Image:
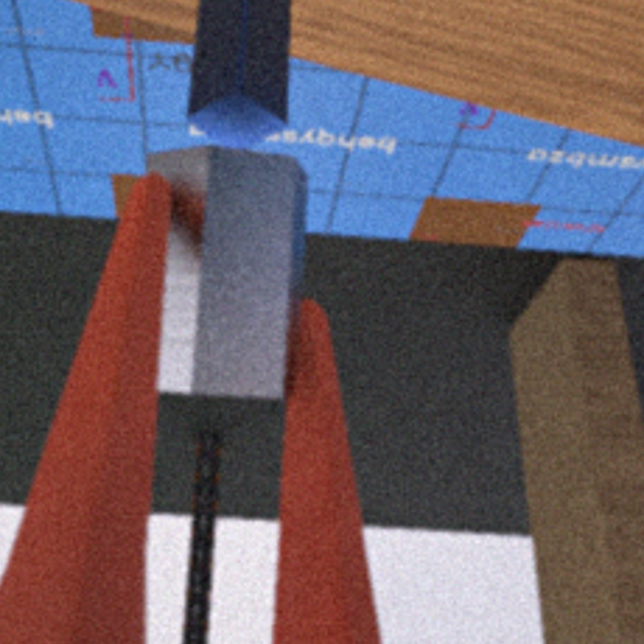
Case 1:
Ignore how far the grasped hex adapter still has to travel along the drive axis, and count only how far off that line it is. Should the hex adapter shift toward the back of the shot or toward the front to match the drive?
Toward the back
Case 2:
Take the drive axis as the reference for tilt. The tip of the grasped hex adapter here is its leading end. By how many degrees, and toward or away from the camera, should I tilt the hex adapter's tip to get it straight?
21 degrees, away from the camera.
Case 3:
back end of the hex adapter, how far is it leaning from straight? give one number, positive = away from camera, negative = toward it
+21°
